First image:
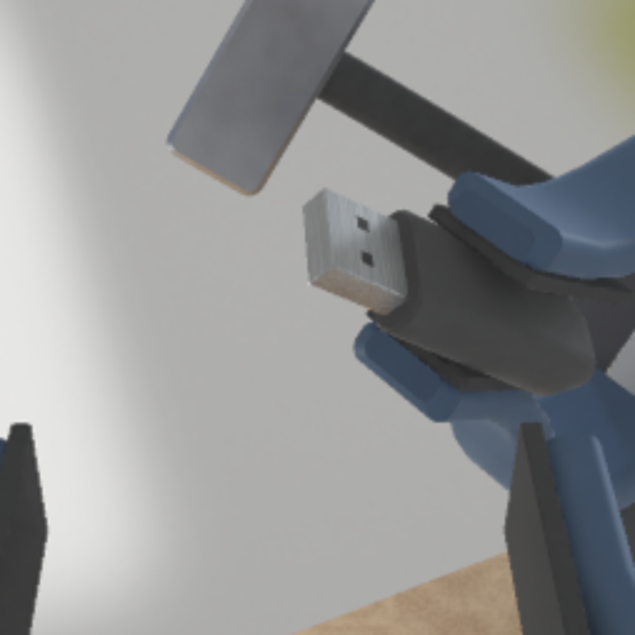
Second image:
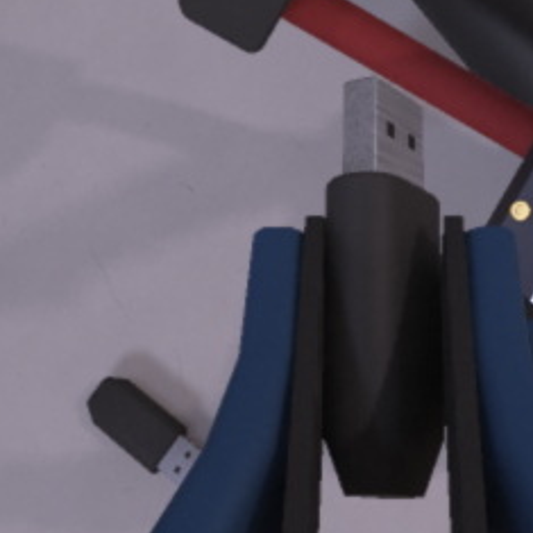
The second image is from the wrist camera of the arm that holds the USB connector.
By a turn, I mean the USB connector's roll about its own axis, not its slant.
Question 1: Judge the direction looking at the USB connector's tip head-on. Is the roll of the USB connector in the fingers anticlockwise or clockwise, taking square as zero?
Clockwise

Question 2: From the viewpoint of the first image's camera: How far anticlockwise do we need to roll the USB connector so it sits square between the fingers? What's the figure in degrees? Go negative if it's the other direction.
29

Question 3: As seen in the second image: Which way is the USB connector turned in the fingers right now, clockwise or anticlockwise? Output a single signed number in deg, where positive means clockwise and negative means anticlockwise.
-29
